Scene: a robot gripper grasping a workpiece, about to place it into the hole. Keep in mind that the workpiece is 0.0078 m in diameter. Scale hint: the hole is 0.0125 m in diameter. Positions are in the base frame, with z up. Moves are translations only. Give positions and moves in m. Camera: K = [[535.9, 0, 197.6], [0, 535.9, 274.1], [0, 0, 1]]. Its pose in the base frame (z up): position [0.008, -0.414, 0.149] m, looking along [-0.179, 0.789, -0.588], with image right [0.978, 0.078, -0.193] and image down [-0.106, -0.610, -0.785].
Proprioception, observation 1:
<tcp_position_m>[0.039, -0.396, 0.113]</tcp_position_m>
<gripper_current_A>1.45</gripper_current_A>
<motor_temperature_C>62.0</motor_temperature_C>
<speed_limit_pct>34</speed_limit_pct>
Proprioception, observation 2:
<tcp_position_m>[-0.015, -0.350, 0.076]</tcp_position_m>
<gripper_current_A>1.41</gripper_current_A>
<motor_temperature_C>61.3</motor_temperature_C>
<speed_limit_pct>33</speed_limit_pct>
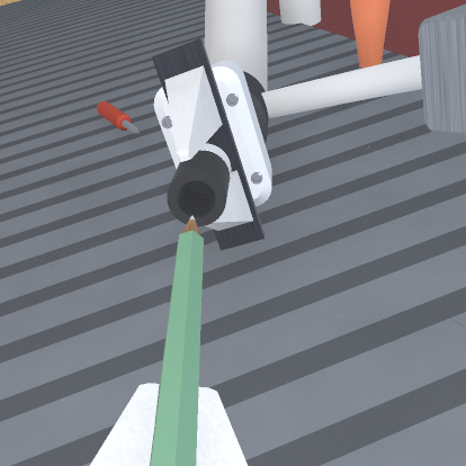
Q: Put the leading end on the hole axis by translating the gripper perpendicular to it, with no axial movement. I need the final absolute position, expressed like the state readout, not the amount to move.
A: [-0.014, -0.350, 0.078]

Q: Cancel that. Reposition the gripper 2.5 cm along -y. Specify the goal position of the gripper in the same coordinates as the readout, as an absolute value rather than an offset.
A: [-0.015, -0.375, 0.076]

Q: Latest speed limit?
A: 33%
